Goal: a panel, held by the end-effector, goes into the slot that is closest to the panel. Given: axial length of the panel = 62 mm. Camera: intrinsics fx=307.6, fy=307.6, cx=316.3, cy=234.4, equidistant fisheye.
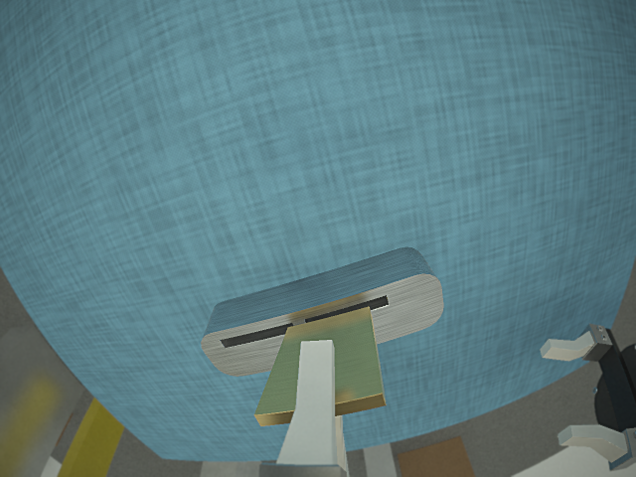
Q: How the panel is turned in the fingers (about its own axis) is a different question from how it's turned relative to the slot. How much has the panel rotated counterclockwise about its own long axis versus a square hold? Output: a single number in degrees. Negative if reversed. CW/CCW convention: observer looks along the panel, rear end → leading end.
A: 10.6
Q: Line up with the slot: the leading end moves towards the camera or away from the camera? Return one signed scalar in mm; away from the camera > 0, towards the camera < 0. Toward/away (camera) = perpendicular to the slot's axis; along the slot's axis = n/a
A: -0.7
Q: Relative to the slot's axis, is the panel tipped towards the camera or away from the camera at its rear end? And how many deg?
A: 15.0° towards
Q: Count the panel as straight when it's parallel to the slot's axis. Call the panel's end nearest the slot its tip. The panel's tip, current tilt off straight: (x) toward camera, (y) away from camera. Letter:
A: y
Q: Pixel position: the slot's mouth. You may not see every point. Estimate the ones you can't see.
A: (346, 312)
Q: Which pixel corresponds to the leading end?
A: (329, 322)
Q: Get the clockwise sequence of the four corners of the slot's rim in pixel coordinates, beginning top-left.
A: (304, 319), (386, 295), (388, 305), (308, 328)
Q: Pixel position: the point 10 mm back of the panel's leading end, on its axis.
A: (328, 332)
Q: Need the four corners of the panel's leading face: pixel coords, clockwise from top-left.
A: (287, 327), (369, 306), (372, 316), (291, 336)
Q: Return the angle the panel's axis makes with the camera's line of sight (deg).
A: 27.2
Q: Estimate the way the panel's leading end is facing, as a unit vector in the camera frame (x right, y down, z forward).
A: [0.09, -0.19, 0.98]
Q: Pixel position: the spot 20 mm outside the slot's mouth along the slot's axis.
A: (352, 341)
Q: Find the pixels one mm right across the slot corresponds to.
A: 2.1
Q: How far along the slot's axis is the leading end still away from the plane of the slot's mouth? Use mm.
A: 4.2 mm
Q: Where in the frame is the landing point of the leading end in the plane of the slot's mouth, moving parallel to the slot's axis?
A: (328, 316)
